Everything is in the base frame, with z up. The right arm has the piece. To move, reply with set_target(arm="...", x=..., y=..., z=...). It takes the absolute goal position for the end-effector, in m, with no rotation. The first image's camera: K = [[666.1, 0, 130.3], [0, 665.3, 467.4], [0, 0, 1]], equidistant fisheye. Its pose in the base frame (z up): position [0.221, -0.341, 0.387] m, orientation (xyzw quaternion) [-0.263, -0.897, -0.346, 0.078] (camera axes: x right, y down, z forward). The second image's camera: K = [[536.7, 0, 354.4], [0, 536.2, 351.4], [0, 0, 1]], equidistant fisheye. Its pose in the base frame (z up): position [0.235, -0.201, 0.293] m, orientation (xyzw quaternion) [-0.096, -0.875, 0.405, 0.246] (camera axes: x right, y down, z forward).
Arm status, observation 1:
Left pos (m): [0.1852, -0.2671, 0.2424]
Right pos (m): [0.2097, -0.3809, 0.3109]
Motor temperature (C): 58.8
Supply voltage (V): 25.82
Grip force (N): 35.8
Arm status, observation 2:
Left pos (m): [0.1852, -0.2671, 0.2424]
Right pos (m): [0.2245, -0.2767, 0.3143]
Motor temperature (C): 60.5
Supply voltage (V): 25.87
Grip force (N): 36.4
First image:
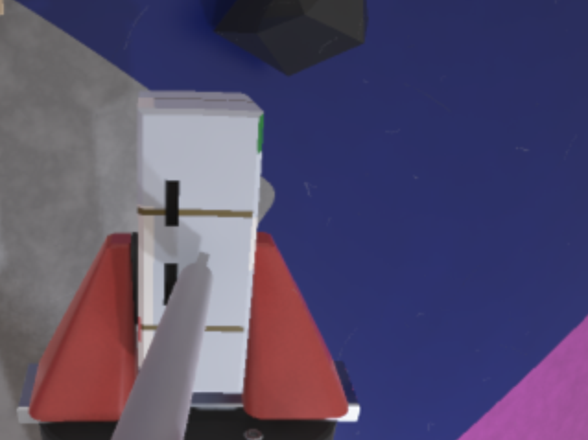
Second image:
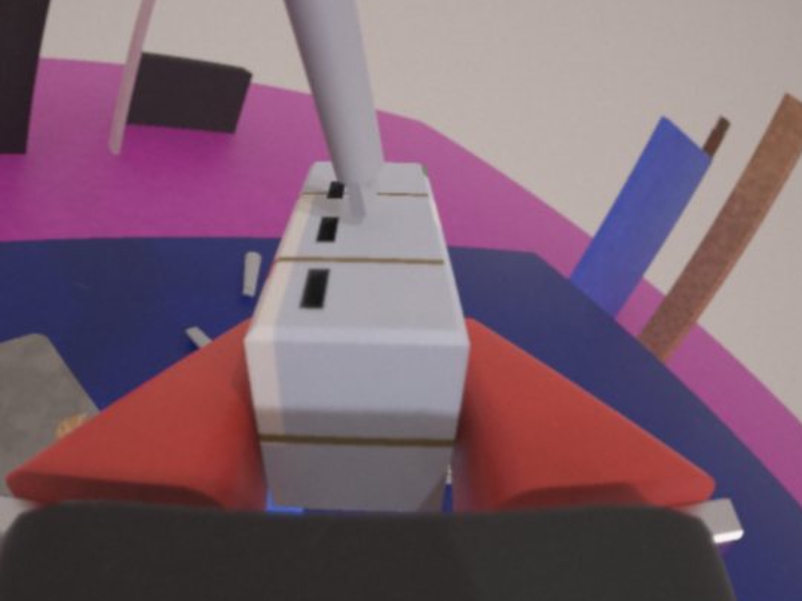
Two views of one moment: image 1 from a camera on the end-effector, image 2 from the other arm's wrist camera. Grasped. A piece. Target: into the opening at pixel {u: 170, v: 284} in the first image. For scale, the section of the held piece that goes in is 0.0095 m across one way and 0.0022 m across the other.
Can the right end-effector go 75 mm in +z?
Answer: set_target(arm="right", x=0.2245, y=-0.2767, z=0.3893)

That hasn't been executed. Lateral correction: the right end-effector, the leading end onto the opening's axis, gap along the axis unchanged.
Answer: set_target(arm="right", x=0.2315, y=-0.2748, z=0.3121)
